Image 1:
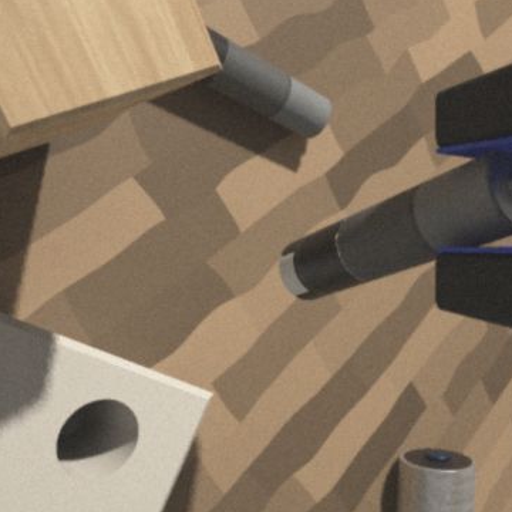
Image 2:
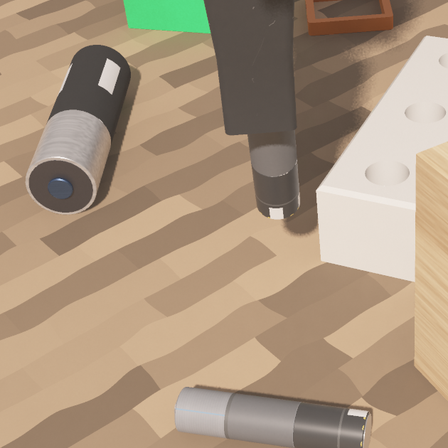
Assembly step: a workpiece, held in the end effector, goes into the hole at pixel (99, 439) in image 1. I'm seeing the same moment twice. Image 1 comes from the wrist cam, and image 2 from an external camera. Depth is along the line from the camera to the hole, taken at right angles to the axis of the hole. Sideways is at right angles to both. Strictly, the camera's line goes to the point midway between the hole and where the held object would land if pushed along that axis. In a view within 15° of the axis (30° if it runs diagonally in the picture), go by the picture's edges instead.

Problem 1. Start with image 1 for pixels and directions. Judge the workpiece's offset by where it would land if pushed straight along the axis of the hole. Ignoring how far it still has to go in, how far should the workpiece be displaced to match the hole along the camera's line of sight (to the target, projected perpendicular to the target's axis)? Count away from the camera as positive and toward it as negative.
-19 mm
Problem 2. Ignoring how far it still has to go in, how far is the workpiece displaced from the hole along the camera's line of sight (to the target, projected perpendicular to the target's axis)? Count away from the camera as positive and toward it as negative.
+19 mm
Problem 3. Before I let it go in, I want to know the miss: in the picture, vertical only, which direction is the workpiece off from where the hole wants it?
Up
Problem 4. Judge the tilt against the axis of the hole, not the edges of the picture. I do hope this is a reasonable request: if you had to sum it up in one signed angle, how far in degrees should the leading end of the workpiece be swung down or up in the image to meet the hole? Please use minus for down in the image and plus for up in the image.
+14°
